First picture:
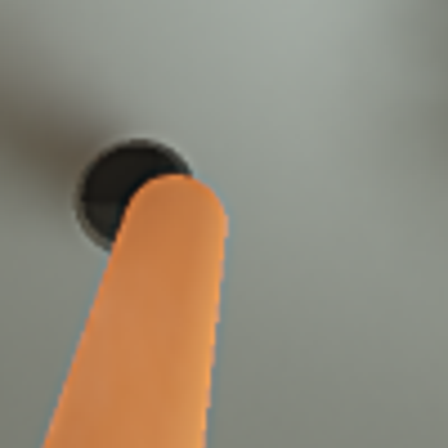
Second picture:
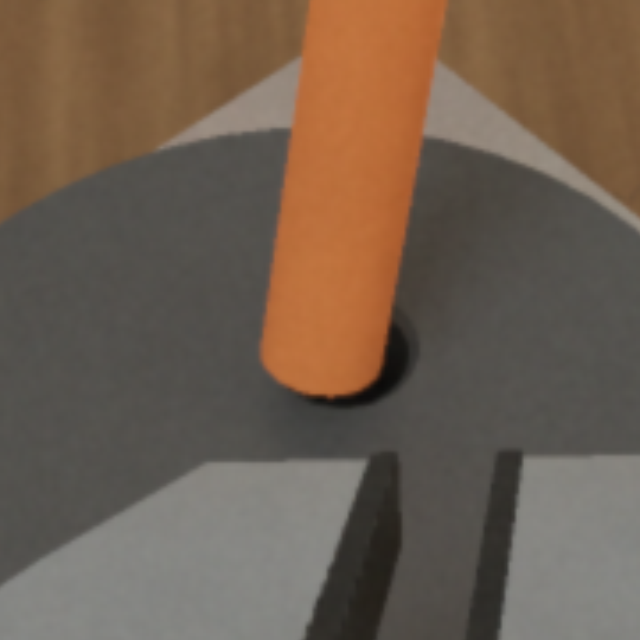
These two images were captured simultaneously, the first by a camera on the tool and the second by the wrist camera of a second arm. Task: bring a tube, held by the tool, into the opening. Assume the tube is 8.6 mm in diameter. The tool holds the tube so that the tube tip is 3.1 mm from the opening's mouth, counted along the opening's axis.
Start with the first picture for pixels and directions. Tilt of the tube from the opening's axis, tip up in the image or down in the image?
down

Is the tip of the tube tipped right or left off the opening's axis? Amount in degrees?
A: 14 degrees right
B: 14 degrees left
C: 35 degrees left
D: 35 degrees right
A

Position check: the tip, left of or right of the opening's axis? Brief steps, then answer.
Tip at [175, 225], opening at [135, 198]
Gap along the axis ≈ 3.1 mm
Pushed straight in, it lands at [167, 213]
Its miss has a component of 31.9 px right
Scale that way ≈ 11.54 px/mm
Offset = 31.9 / 11.54 = 2.8 mm
Answer: right

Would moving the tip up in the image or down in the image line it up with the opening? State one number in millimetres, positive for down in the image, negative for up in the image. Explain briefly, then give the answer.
Tip at [175, 225], opening at [135, 198]
Gap along the axis ≈ 3.1 mm
Pushed straight in, it lands at [167, 213]
Its miss has a component of 18.0 px down in the image
Scale that way ≈ 11.06 px/mm
Offset = 18.0 / 11.06 = 1.6 mm
Answer: -1.6
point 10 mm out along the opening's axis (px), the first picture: [160, 237]
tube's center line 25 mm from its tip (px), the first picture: [163, 278]
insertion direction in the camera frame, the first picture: [-0.25, -0.35, 0.90]
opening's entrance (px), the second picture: [347, 349]
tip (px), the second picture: [321, 356]
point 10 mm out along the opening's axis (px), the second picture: [337, 264]
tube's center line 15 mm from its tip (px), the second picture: [348, 184]
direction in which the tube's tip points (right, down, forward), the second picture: [-0.19, 0.81, 0.55]
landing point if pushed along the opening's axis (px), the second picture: [324, 381]
